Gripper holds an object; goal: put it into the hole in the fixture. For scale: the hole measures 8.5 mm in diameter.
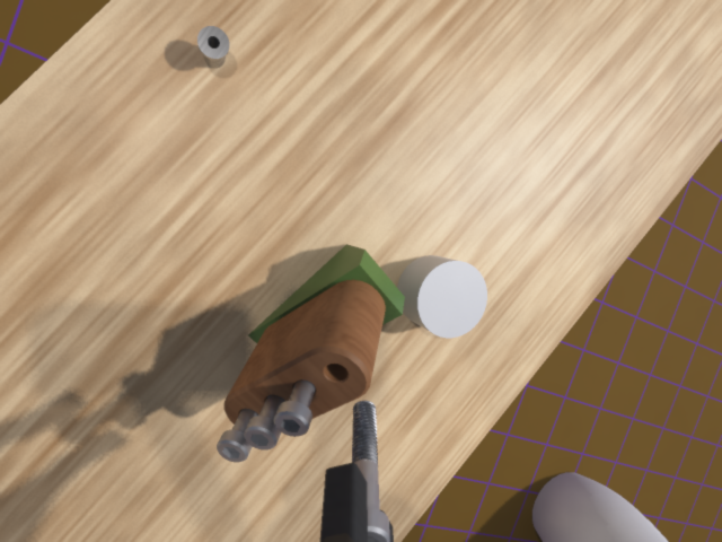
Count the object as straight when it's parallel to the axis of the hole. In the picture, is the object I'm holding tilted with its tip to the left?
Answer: Yes
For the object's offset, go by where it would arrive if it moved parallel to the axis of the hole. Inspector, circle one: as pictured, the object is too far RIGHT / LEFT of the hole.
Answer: Right
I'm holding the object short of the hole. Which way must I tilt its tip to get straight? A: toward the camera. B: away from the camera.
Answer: A
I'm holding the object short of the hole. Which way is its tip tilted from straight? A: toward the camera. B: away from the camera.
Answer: B
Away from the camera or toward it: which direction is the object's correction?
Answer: Toward the camera.
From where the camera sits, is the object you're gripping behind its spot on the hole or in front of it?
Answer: Behind
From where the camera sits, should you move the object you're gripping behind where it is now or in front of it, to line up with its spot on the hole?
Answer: In front
